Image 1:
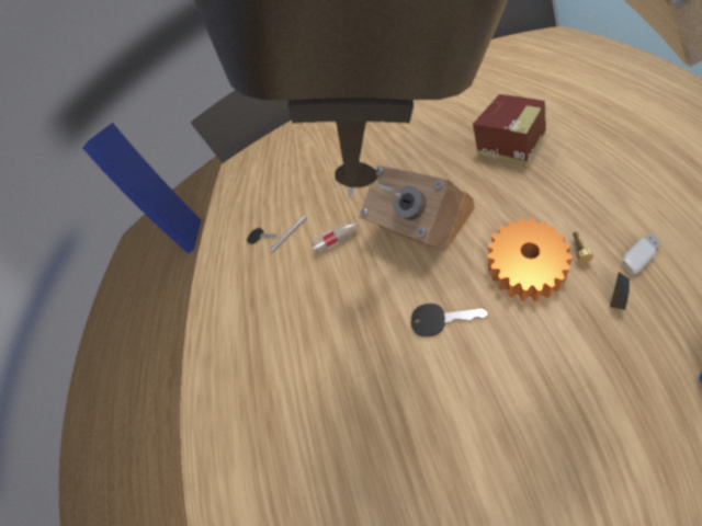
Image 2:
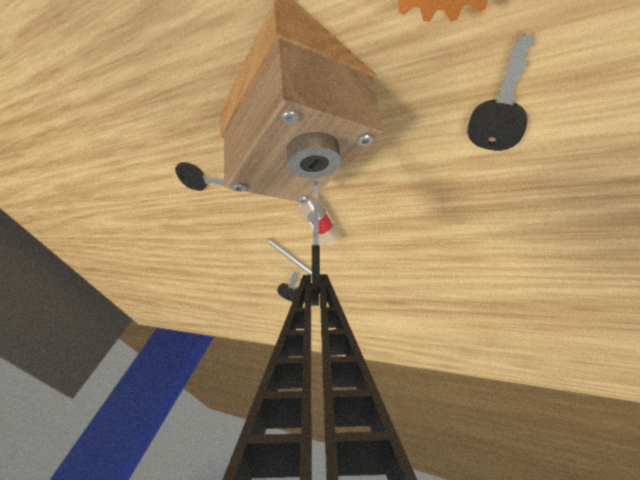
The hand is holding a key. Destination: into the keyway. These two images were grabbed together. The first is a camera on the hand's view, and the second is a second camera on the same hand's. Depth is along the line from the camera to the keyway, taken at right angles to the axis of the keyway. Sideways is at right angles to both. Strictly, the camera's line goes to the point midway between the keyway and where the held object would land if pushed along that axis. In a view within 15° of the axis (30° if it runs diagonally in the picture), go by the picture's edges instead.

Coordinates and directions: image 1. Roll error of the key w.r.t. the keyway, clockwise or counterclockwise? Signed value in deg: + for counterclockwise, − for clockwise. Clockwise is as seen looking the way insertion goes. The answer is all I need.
30
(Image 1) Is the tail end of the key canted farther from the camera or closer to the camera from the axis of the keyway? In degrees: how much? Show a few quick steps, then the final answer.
Tip at [400, 197]
50 mm back along its center line: [340, 168]
If it were straight, that would be at [349, 170]
The difference has a component of 10.4 px farther from the camera
At about 1.21 px/mm, that's 10.4 / 1.21 = 8.6 mm
Its tail end leans asin(8.6 / 50) = 10° that way, so its tip points closer to the camera
So: 10 degrees farther
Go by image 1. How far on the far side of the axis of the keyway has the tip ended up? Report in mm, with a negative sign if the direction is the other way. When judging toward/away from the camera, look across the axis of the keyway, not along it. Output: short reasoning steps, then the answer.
Image 1: tip at [400, 197], keyway at [406, 201]
Image 2: tip at [316, 181], keyway at [314, 163]
Let g be the gap along the axis, d the offset away from image 1's camera, and s the offset downward in image 1
s ≈ -0.5 mm
In image 1 it looks 4.9 mm out along the axis: 0.58 g + 0.81 d = 4.9
In image 2 it looks 7.2 mm out along the axis: 0.84 g + 0.4 d + 0.38 s = 7.2
Solving: g = 9.0 mm, d = -0.4 mm
So: -0.4
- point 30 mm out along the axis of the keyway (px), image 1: [380, 187]
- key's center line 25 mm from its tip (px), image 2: [315, 240]
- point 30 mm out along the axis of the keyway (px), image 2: [321, 228]
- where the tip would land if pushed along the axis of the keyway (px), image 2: [314, 162]
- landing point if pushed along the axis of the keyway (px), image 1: [407, 201]
